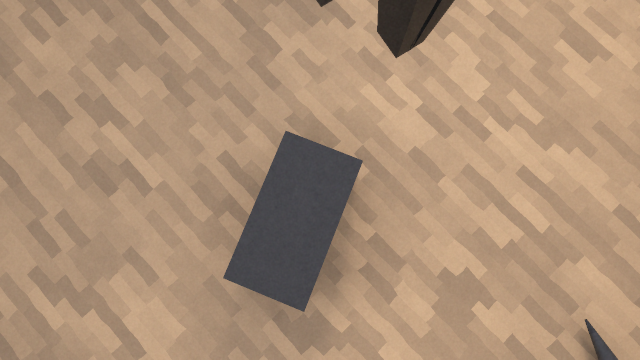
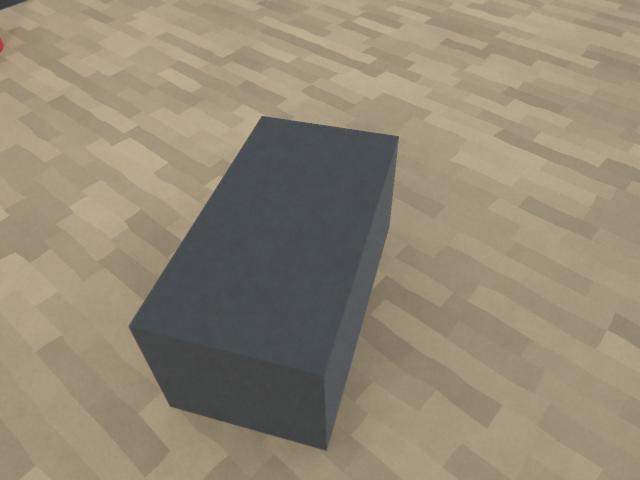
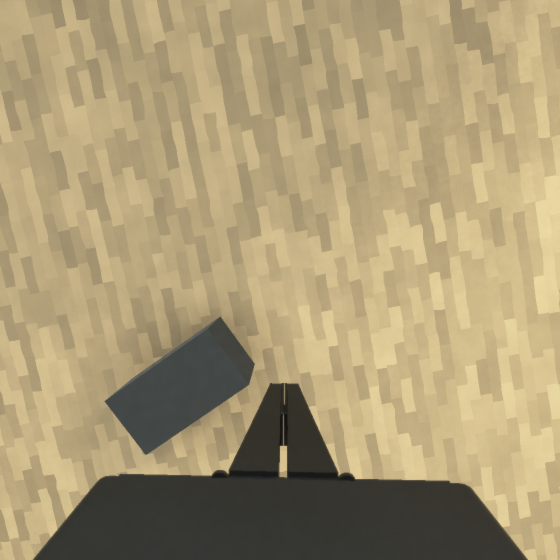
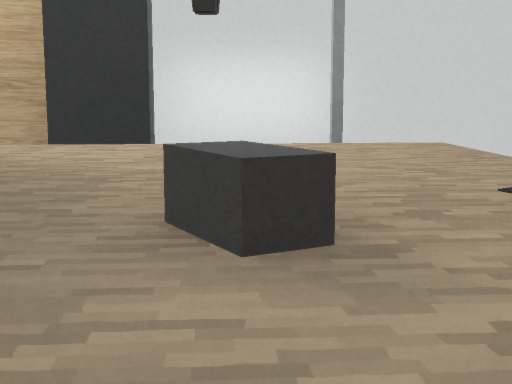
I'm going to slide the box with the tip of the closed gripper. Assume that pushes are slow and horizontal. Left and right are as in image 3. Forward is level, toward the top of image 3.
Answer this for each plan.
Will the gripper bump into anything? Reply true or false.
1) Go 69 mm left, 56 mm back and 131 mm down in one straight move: true
